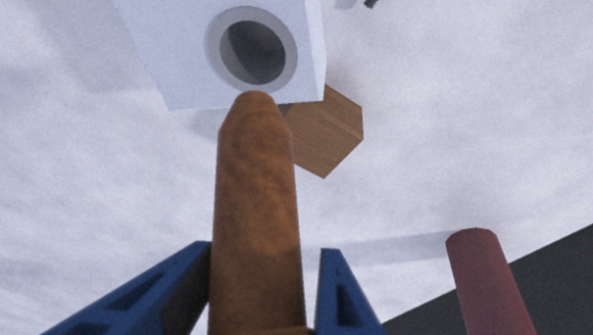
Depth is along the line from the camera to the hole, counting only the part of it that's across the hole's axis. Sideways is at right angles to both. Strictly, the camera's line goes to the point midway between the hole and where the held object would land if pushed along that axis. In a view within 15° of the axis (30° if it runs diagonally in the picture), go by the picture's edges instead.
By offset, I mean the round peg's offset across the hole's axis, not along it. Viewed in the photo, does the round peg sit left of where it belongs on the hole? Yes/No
No
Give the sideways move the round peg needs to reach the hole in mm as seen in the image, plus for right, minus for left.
-8.3 mm
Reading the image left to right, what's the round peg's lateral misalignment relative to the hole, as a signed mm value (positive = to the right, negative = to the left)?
+8.3 mm
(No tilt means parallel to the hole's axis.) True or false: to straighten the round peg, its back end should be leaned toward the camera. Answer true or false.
true
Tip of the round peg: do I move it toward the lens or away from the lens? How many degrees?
Away from the lens, 11°
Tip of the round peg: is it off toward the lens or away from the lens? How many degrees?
Toward the lens, 11°
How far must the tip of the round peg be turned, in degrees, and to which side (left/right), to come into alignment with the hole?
17 degrees, right
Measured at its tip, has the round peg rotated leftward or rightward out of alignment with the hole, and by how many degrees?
Leftward, 17°
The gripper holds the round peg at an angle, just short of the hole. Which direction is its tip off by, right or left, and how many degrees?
Left, 17 degrees
